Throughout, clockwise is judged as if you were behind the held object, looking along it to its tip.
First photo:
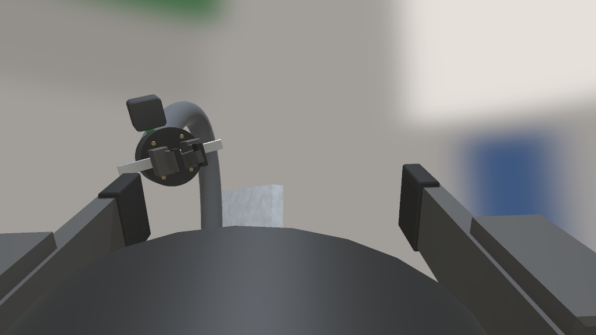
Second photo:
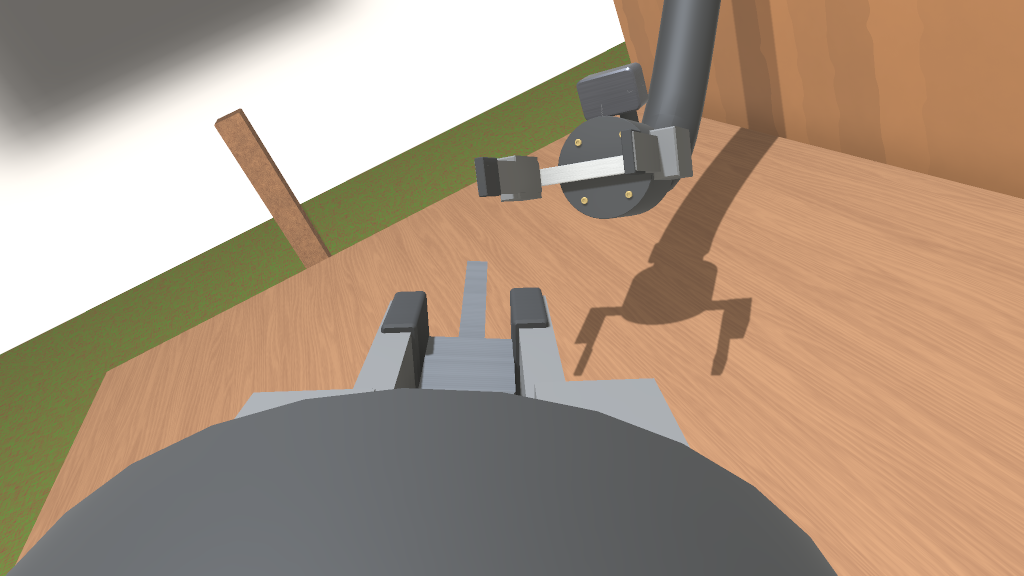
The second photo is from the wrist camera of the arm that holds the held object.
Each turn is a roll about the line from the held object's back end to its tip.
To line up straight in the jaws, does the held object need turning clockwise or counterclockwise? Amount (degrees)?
4.3 degrees counterclockwise
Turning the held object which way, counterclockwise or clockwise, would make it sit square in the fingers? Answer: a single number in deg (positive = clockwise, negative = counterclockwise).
-4.3
